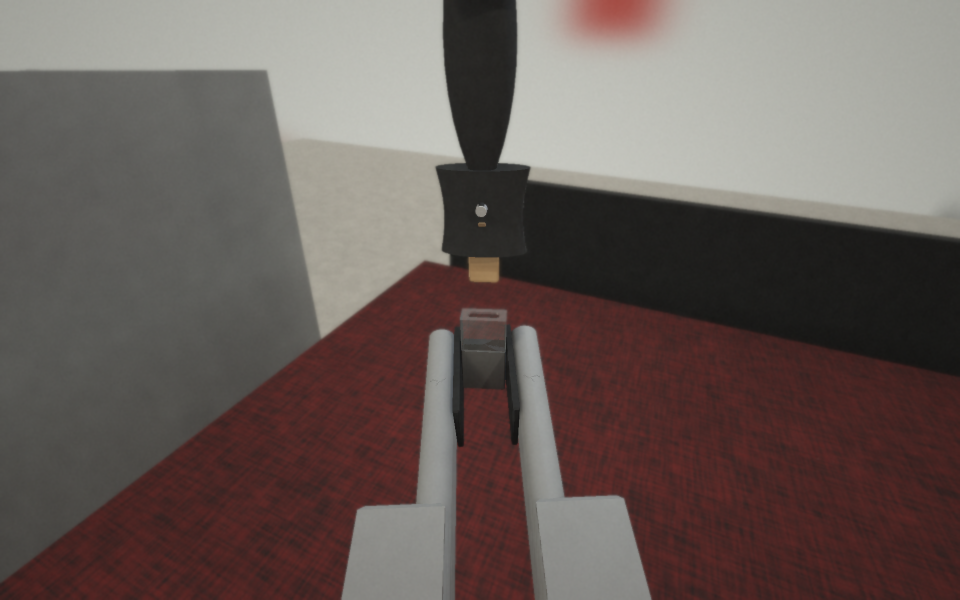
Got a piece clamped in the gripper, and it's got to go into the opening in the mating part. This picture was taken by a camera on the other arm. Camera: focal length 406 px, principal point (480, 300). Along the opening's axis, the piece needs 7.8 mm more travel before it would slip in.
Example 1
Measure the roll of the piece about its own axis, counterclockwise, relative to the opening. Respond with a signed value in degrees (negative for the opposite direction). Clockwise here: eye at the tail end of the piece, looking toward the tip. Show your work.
Across its tip, its midline runs from (470, 280) to (497, 280)
Matched to the opening, that would run from (470, 280) to (497, 280)
So it's rolled about 0°
Answer: 0
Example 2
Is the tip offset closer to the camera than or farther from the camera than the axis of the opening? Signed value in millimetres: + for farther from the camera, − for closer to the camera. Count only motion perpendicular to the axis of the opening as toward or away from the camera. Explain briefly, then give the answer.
Tip at (484, 280), opening at (483, 314)
Gap along the axis ≈ 7.8 mm
Pushed straight in, it lands at (484, 305)
Its miss has a component of 9.5 px farther from the camera
Scale that way ≈ 1.87 px/mm
Offset = 9.5 / 1.87 = 5.1 mm
Answer: 5.1
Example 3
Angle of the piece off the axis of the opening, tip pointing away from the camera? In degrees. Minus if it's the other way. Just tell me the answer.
3
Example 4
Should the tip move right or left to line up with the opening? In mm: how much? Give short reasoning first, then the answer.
Tip at (484, 280), opening at (483, 314)
Gap along the axis ≈ 7.8 mm
Pushed straight in, it lands at (484, 305)
Its miss has a component of 0.7 px right
Scale that way ≈ 3.62 px/mm
Offset = 0.7 / 3.62 = 0.2 mm
Answer: 0.2 mm left
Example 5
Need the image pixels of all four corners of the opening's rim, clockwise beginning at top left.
(468, 312), (499, 313), (498, 317), (468, 316)
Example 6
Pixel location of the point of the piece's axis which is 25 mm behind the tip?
(482, 189)
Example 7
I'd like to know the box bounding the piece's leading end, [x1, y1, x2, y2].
[470, 278, 498, 282]
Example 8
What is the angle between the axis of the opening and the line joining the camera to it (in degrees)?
58
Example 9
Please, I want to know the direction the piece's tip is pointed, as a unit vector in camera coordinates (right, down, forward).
[0.02, 0.84, 0.54]
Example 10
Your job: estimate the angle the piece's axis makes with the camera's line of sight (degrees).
60
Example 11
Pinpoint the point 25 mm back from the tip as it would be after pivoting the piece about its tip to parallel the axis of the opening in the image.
(483, 188)
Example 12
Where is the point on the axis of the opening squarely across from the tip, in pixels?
(483, 289)
